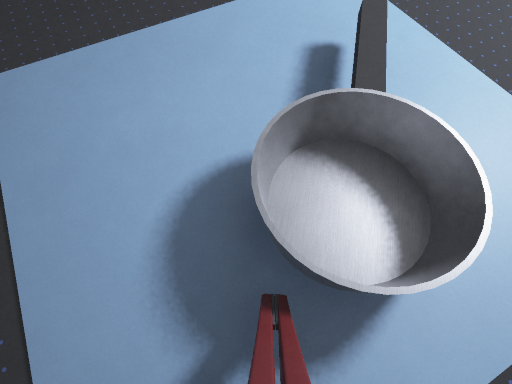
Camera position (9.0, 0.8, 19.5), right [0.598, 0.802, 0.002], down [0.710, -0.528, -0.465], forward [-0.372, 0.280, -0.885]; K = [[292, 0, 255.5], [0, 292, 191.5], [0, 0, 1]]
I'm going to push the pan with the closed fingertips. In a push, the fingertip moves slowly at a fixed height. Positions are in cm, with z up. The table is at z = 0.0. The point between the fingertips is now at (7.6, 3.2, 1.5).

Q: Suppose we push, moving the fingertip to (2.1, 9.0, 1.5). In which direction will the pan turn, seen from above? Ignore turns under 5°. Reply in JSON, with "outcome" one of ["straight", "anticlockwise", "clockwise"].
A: {"outcome": "clockwise"}
